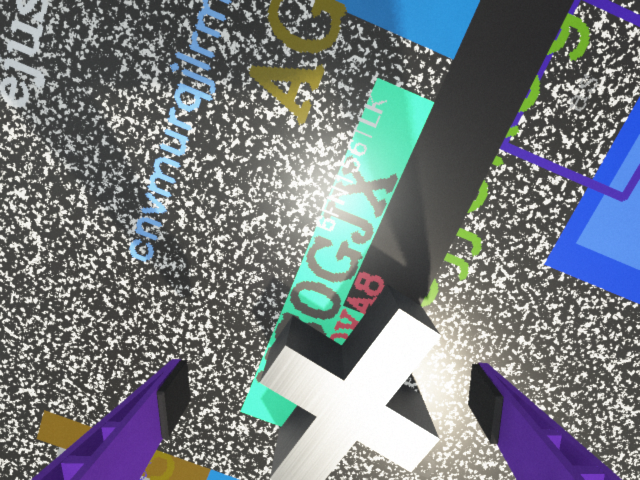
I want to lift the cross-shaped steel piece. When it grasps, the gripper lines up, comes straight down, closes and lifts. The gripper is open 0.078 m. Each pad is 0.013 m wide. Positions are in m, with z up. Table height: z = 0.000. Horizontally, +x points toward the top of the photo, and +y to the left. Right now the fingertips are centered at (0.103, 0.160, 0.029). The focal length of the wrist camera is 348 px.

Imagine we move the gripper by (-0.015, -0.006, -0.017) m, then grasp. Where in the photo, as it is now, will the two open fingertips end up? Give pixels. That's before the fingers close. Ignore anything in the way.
(229, 387) and (462, 391)

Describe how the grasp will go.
It's held firmly, and lifts cleanly.

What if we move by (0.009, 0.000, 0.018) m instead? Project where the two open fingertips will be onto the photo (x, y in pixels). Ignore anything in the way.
(154, 390) and (505, 396)

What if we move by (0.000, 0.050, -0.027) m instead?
(81, 332) and (296, 334)
